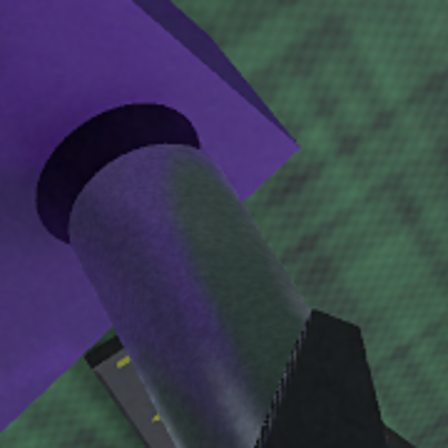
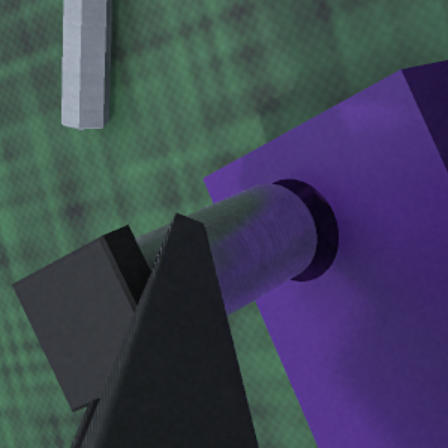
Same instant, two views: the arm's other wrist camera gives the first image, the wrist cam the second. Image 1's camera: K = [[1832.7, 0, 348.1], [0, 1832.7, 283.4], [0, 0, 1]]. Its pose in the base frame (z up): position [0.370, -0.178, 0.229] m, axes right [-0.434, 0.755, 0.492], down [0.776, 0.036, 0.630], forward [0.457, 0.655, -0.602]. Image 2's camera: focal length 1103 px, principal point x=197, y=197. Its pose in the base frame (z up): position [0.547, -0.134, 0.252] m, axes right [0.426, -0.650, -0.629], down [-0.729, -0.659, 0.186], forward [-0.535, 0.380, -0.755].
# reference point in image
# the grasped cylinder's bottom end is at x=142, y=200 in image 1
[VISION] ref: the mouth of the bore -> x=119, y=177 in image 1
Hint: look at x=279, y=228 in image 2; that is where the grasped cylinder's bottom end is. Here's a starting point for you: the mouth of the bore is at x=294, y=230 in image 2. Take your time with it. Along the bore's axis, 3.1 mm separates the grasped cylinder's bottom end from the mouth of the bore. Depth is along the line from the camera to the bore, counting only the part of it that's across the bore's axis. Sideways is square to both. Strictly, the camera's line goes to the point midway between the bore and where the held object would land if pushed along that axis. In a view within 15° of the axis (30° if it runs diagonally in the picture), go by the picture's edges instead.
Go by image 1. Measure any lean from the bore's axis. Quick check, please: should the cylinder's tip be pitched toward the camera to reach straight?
Yes
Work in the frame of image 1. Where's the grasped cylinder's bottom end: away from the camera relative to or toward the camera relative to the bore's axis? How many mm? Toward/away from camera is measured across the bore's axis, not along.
Away, 1 mm
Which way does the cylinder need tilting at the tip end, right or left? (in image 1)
Left
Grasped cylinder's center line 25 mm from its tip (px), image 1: x=241, y=371
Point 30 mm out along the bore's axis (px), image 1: x=263, y=383
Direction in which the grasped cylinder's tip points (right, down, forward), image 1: [-0.42, -0.63, 0.65]
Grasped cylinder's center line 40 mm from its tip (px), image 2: x=128, y=305
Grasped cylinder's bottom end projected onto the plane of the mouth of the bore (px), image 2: x=290, y=224
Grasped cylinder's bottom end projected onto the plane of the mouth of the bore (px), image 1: x=128, y=180
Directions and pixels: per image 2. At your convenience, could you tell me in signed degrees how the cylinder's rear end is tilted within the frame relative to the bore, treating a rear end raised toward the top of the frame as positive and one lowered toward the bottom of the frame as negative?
-4°
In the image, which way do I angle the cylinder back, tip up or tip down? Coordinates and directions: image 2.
Tip down
